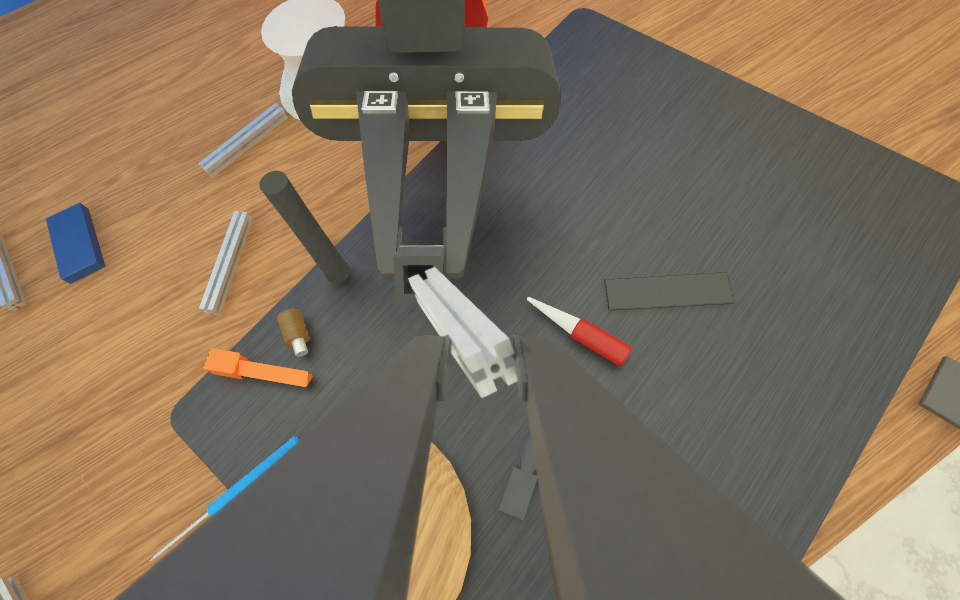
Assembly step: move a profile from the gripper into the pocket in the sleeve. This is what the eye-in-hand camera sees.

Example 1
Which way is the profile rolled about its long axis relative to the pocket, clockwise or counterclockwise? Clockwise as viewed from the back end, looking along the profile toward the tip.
Counterclockwise
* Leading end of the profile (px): (426, 285)
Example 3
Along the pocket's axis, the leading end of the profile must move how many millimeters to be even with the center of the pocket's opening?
Can't tell exactly when looking along the axis: about 0 to 21 mm. A side view would settle it.
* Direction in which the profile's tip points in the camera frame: [-0.27, -0.25, 0.93]
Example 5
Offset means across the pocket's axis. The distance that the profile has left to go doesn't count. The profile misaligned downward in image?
No
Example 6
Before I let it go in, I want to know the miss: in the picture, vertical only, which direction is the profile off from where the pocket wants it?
Up
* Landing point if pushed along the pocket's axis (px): (429, 274)
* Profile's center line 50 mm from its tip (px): (462, 329)
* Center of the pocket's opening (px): (418, 279)
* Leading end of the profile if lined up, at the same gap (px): (415, 291)
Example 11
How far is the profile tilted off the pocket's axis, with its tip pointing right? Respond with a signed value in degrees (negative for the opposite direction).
-14
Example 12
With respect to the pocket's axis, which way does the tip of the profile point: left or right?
Left
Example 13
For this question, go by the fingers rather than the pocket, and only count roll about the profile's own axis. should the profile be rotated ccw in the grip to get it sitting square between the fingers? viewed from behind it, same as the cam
no
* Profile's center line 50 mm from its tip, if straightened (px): (416, 332)
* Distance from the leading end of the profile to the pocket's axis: 4.4 mm
